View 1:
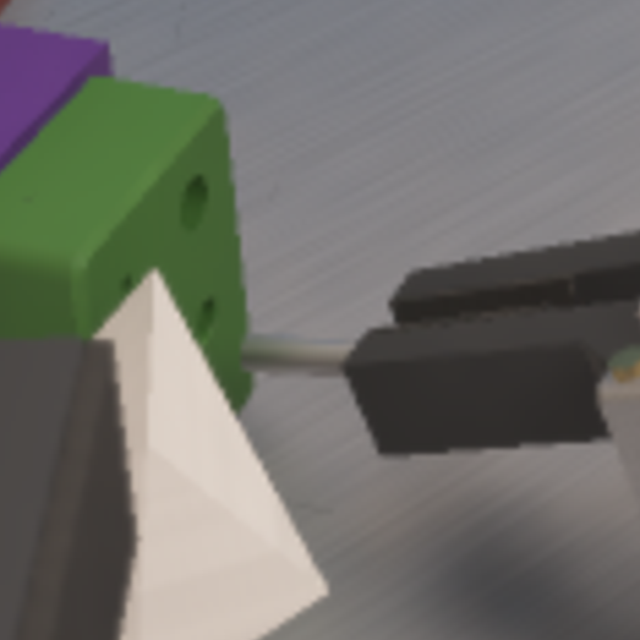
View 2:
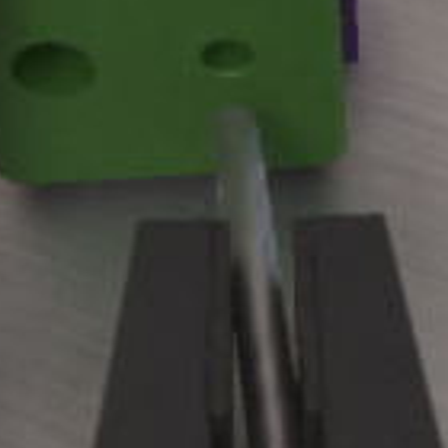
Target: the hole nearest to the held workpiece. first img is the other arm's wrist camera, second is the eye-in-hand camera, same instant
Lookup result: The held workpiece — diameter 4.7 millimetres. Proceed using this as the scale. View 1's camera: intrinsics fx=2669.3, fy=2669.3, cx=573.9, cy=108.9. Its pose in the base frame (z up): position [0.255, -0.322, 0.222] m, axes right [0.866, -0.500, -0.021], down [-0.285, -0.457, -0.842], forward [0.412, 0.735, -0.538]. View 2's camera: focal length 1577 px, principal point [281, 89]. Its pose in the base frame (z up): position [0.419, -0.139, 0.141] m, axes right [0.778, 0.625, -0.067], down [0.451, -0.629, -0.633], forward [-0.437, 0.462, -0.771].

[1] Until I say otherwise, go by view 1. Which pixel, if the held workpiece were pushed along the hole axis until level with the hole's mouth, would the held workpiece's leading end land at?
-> [211, 345]

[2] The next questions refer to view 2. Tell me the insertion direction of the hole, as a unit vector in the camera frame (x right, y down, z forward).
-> [-0.03, -0.77, 0.64]

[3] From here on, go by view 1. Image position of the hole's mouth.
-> [207, 319]

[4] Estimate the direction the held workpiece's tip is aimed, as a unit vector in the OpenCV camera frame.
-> [-0.96, -0.03, 0.27]

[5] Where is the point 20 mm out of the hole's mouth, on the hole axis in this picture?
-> [355, 350]

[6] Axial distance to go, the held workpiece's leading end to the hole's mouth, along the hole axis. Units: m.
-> 0.005 m

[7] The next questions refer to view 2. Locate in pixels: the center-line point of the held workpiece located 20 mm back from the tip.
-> [254, 281]

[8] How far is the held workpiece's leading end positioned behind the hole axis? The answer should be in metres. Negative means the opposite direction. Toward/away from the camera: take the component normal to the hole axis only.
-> 0.004

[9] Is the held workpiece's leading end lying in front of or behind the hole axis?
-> behind

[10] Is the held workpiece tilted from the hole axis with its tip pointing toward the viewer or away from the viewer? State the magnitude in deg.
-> 6° away

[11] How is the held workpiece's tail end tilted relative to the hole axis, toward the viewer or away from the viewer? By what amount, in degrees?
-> 6° toward

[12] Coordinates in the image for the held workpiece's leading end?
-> [233, 123]

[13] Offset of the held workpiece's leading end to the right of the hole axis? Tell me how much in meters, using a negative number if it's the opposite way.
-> 0.001

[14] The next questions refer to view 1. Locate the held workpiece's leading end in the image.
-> [247, 353]

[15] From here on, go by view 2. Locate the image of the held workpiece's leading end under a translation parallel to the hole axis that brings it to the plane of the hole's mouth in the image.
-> [233, 85]

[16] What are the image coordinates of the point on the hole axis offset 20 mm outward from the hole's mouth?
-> [229, 224]

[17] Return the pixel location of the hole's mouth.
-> [227, 58]

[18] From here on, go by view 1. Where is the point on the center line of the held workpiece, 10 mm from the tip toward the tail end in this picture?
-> [323, 357]

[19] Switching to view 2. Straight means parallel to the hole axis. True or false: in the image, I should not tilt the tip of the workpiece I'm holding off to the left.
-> True

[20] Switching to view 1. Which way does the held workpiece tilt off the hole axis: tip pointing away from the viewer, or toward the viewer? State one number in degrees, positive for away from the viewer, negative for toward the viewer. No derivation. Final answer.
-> 0
